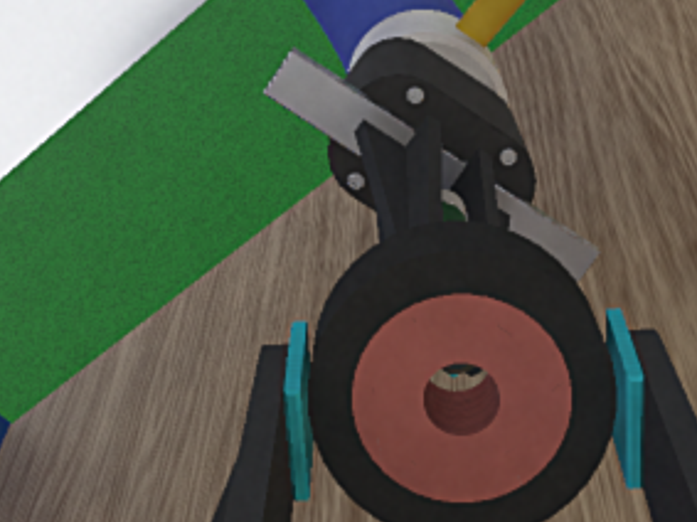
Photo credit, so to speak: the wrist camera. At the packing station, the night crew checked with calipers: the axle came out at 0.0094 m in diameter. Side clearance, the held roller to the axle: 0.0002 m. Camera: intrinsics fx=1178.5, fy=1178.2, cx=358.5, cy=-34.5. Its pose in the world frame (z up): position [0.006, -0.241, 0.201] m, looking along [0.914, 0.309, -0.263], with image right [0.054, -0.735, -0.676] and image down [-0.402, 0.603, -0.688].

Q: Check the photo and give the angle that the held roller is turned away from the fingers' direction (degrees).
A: 9.5°
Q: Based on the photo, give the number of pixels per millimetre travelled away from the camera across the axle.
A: 4.9
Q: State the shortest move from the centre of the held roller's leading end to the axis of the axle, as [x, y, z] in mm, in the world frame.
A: [-8.7, 16.8, -24.5]
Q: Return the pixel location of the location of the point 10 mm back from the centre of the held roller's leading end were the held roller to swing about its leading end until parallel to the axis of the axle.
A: (460, 391)
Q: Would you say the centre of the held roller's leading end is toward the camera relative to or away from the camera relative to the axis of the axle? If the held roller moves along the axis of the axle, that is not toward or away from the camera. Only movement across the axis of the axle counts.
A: toward
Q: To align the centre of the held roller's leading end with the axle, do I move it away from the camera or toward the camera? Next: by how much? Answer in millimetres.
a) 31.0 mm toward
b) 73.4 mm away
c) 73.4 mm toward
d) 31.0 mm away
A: d
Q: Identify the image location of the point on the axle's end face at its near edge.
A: (454, 343)
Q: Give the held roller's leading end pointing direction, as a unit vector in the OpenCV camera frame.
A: [0.02, -0.12, 0.99]
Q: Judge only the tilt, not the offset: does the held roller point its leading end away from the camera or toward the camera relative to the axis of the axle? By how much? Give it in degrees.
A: away, 0.1°
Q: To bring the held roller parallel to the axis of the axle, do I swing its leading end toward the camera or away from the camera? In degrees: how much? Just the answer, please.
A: toward, 0.1°
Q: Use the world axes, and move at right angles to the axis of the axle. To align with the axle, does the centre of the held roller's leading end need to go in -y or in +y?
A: +y
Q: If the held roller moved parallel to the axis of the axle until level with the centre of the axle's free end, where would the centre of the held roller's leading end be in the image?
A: (438, 204)
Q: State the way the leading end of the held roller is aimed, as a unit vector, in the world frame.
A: [0.96, 0.22, -0.20]
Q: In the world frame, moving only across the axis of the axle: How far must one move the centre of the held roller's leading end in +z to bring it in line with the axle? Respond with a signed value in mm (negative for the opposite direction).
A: -24.5
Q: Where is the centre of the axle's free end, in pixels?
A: (456, 356)
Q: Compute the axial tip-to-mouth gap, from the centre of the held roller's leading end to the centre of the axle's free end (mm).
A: 65.2 mm
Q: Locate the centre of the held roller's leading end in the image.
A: (456, 357)
